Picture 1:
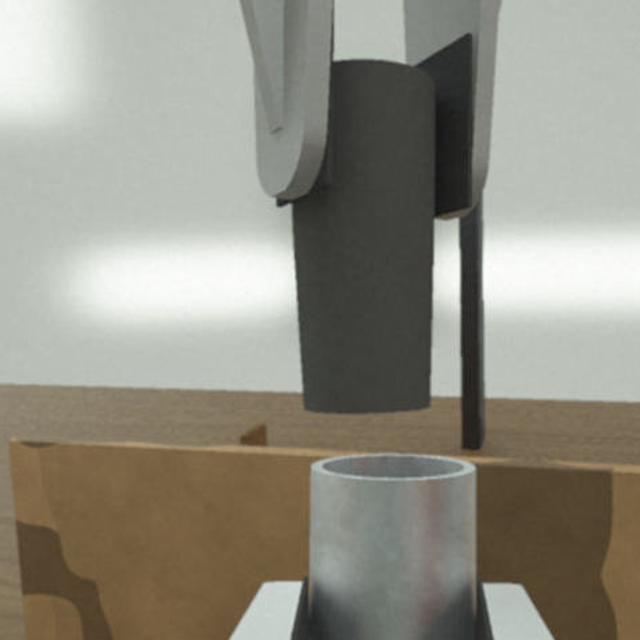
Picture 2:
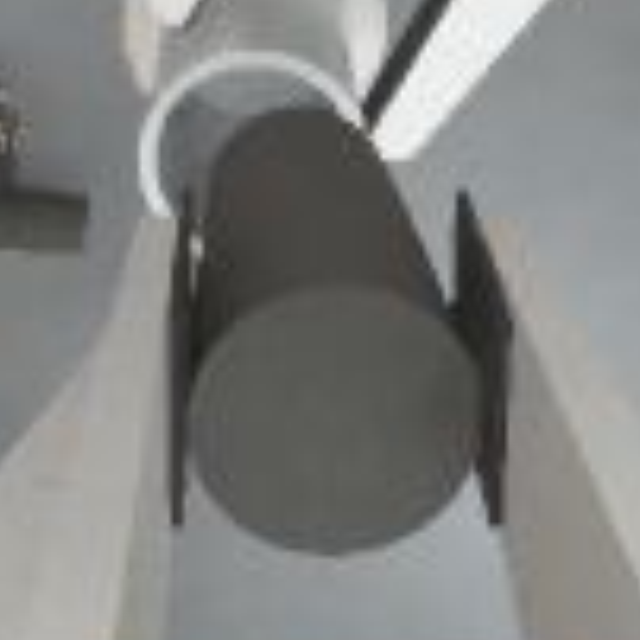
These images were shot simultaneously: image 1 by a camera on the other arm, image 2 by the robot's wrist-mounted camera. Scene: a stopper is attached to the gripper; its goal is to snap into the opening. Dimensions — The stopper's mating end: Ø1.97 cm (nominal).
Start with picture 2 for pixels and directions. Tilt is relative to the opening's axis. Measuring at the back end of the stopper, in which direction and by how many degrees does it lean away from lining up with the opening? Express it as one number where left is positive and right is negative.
-2°
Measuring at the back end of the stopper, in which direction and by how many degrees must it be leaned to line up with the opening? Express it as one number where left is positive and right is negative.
+2°
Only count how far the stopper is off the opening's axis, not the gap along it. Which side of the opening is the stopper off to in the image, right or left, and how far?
Right, 4.2 mm
